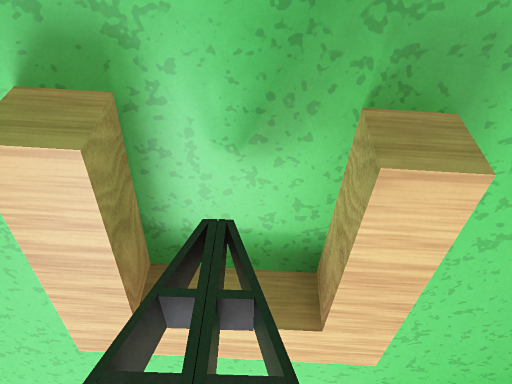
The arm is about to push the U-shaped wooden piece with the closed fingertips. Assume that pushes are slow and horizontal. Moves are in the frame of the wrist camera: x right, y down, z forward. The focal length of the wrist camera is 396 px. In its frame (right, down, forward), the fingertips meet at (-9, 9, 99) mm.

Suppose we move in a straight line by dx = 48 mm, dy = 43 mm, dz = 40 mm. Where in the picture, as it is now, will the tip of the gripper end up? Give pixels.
(367, 343)

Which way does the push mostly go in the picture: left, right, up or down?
right

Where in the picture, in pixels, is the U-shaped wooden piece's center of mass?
(232, 271)

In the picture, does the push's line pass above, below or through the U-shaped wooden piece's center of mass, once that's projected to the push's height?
Above it

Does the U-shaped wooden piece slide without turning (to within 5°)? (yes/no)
no

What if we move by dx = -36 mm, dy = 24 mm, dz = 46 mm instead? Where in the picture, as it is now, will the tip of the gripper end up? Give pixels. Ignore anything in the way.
(131, 283)

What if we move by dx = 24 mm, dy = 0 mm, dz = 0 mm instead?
(313, 229)
